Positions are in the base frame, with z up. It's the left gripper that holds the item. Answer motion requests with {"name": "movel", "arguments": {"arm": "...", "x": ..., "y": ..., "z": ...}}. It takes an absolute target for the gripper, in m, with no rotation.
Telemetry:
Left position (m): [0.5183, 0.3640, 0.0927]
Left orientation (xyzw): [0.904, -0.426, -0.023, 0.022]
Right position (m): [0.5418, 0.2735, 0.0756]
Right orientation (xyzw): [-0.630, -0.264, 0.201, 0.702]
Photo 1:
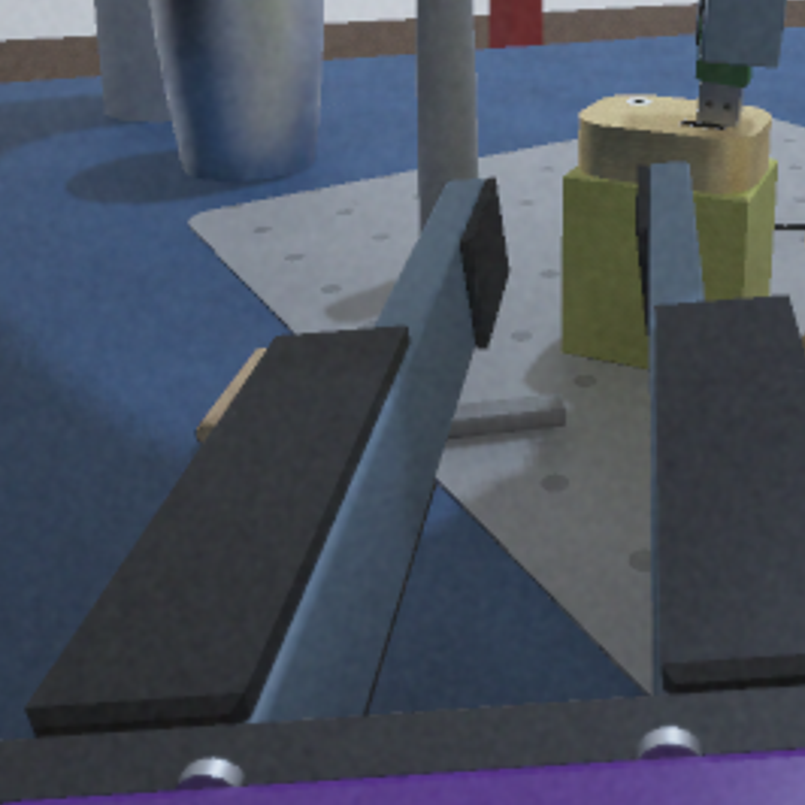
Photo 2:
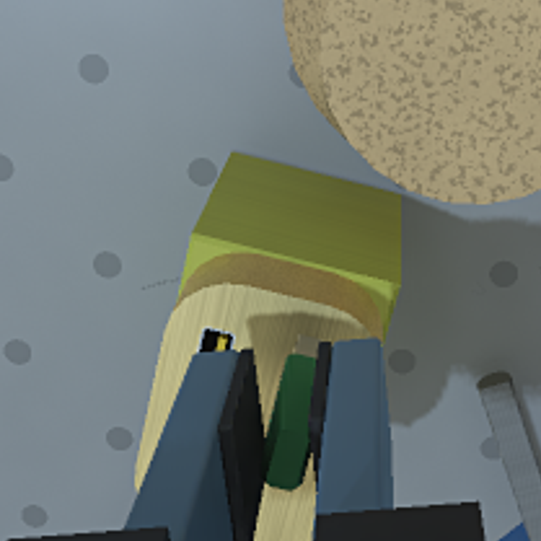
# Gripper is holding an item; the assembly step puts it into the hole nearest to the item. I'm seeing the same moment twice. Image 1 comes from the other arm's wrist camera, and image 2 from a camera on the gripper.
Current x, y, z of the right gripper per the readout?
[0.5418, 0.2735, 0.0756]
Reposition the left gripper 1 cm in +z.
{"name": "movel", "arguments": {"arm": "left", "x": 0.5183, "y": 0.3640, "z": 0.1027}}
